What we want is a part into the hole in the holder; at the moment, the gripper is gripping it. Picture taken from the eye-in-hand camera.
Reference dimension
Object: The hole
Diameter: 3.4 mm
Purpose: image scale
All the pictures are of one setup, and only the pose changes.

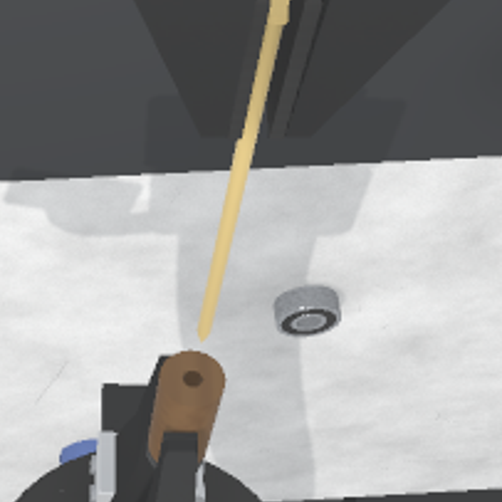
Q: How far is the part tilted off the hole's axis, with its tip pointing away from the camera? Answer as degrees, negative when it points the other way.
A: 0
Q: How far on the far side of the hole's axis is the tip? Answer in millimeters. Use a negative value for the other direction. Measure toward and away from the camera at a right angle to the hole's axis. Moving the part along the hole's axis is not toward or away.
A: 0
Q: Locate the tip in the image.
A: (201, 342)
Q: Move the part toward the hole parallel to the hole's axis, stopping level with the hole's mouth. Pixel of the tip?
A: (192, 379)
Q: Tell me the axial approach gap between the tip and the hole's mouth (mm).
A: 12

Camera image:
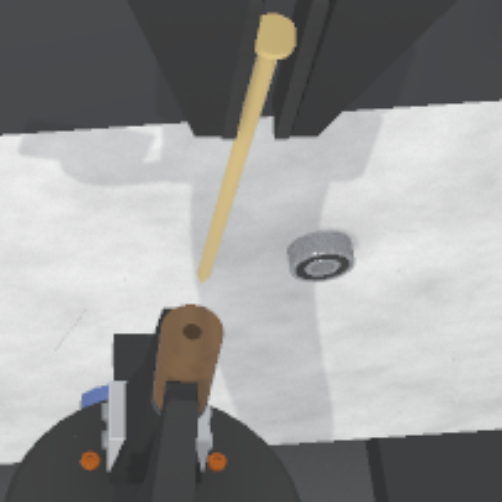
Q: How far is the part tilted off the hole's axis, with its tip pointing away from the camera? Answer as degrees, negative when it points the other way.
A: 10
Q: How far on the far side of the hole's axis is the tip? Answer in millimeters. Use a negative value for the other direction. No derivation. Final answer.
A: 0
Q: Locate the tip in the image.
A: (201, 281)
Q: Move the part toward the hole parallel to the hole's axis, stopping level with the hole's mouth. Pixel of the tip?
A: (192, 331)
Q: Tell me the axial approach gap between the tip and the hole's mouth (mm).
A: 16

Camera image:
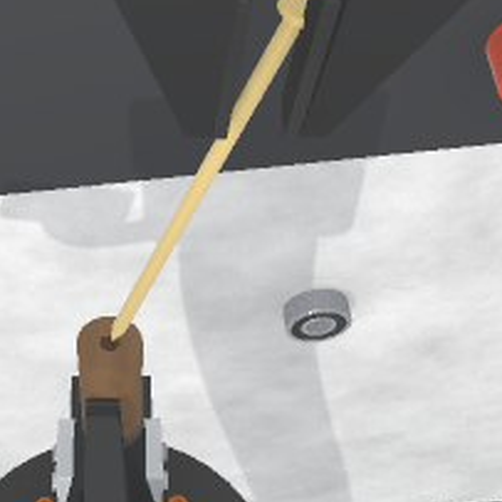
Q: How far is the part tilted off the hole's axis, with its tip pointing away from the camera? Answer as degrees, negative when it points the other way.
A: 1
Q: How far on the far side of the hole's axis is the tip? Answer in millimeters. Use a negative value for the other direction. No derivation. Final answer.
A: -7
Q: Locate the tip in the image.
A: (112, 339)
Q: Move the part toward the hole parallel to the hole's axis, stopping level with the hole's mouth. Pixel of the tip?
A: (113, 375)
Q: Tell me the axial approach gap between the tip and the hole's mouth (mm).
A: 10

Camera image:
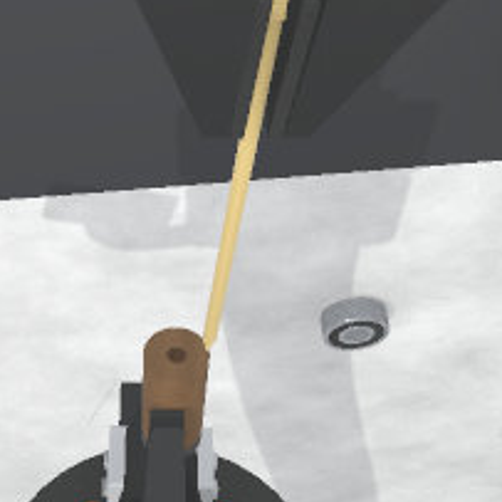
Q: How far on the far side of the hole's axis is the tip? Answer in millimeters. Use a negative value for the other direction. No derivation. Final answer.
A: -5
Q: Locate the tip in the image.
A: (207, 349)
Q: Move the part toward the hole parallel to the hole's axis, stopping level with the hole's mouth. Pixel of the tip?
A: (204, 379)
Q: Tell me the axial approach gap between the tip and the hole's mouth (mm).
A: 9

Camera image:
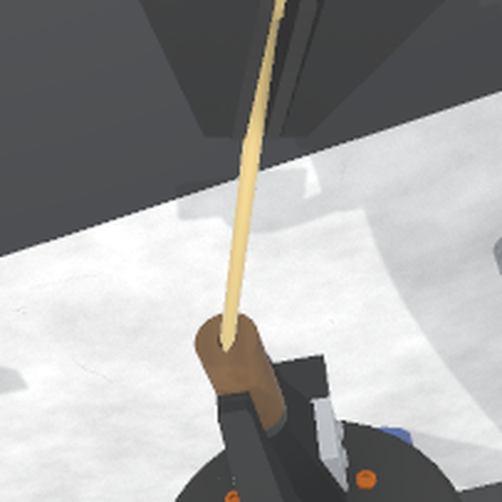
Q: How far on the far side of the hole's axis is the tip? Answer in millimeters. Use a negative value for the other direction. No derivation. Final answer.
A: -9
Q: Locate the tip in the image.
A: (225, 351)
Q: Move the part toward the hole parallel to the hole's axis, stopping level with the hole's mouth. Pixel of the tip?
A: (238, 381)
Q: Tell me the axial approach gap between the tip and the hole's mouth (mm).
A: 9

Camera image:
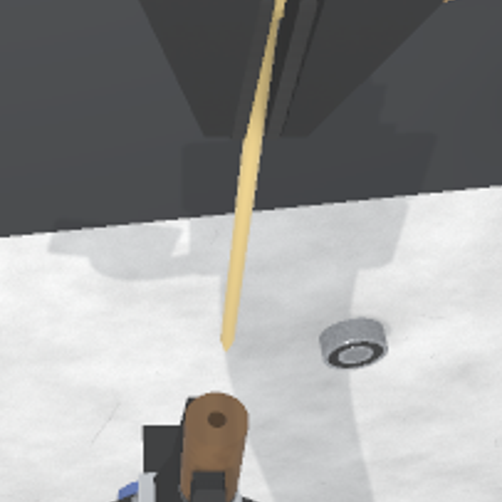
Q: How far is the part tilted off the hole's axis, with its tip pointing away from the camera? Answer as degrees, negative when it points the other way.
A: 0
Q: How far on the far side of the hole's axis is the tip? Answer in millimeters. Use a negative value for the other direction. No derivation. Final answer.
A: 0
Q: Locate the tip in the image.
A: (225, 351)
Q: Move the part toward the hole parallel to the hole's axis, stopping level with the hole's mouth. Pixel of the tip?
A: (217, 419)
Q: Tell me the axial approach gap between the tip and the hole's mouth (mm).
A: 21

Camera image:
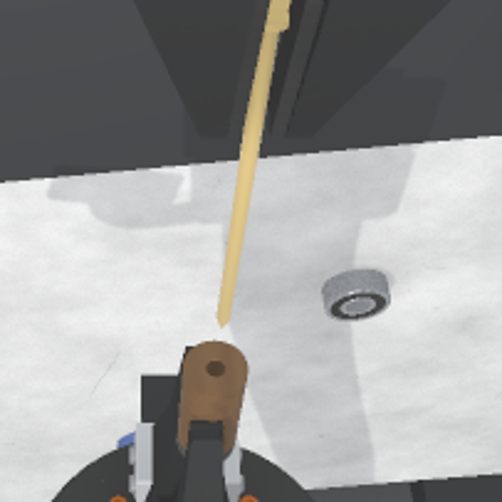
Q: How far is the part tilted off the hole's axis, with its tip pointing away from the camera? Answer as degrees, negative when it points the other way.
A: 3
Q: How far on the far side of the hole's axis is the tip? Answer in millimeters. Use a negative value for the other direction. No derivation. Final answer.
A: 0
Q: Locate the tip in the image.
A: (221, 327)
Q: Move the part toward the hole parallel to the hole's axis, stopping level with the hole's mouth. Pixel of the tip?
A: (216, 367)
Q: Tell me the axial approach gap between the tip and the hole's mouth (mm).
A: 13

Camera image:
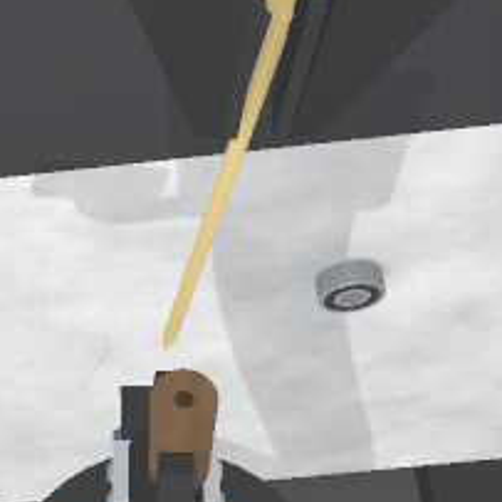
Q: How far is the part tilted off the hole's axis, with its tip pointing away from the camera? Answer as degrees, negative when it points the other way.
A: -5
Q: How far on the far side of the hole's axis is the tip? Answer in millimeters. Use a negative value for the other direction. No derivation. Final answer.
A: 4
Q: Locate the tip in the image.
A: (165, 349)
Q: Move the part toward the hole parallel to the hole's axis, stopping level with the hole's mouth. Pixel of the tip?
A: (164, 376)
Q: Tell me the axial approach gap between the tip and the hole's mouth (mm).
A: 9
